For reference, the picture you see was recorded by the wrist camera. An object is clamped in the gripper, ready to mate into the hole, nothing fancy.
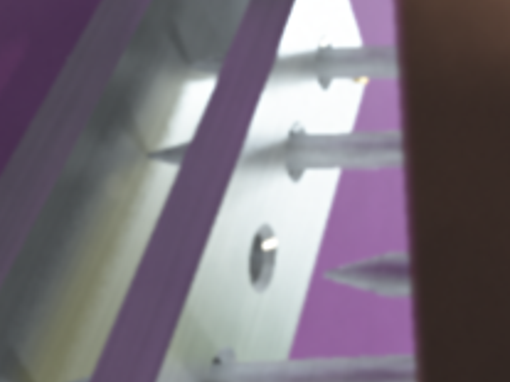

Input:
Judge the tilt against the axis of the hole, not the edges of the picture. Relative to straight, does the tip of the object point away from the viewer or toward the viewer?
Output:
away

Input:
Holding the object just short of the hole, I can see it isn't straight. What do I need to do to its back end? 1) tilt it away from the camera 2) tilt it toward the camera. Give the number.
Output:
1

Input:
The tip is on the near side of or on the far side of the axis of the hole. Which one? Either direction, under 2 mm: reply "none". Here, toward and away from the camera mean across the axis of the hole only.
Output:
Near side

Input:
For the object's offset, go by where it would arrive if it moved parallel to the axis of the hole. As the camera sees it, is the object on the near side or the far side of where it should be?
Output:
the near side

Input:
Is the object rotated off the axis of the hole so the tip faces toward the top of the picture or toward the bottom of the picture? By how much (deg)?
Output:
2° up

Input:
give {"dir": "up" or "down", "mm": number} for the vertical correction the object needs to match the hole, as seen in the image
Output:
{"dir": "up", "mm": 3}

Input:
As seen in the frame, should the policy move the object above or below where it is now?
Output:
Above
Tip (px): (325, 274)
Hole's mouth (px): (263, 257)
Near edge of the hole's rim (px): (252, 258)
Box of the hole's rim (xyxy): [252, 231, 273, 284]
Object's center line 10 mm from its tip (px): (399, 274)
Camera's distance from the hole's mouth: 16.1 cm
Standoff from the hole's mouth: 11 mm
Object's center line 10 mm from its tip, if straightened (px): (401, 271)
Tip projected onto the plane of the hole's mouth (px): (236, 277)
